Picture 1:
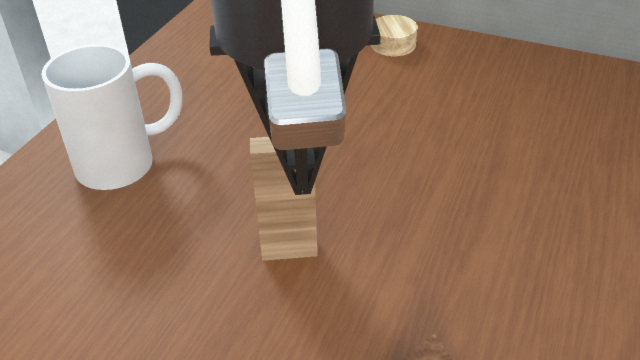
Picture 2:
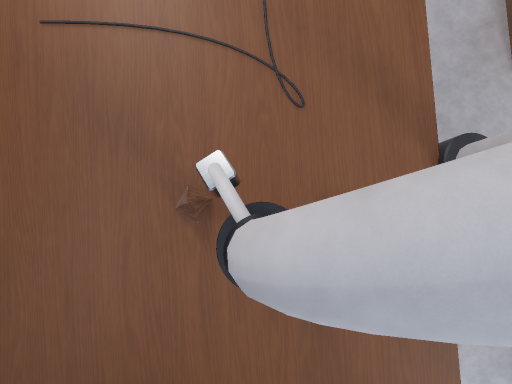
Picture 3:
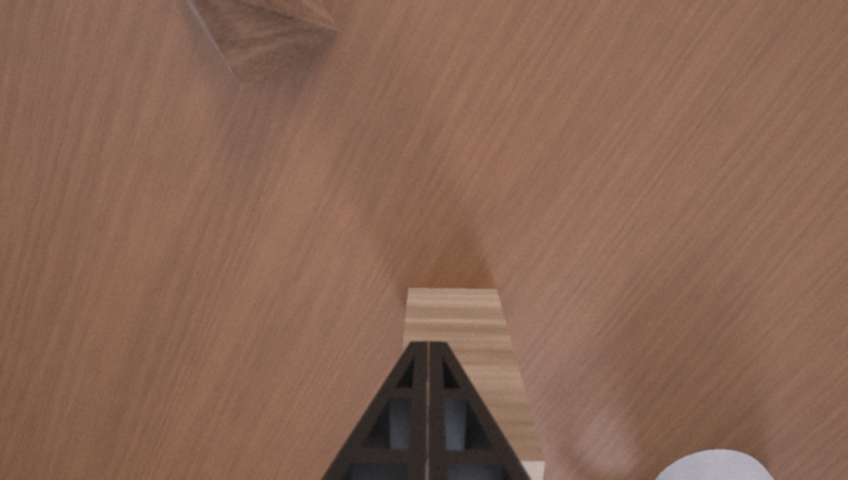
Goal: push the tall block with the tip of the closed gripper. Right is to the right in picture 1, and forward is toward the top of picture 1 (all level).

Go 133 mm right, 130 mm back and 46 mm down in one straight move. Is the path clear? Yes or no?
Yes
